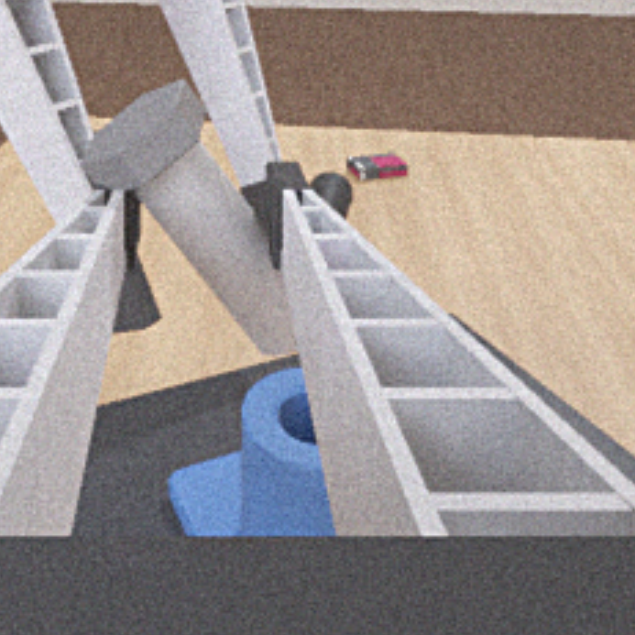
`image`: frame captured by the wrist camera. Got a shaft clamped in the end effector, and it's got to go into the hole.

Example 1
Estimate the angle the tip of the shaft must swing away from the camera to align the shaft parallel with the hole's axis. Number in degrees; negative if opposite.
-8

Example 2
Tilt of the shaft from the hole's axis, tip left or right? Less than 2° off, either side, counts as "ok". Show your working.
Tip at (294, 331)
50 mm back along its center line: (148, 142)
If it were straight, that would be at (302, 93)
The difference has a component of 149.6 px left
At about 5.36 px/mm, that's 149.6 / 5.36 = 27.9 mm
Its back end leans asin(27.9 / 50) = 34° that way, so its tip points right
Answer: right
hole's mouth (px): (316, 413)
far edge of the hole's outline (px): (317, 387)
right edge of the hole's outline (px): (356, 417)
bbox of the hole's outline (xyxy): [277, 387, 356, 441]
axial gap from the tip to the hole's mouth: 18.6 mm
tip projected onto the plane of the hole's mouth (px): (291, 410)
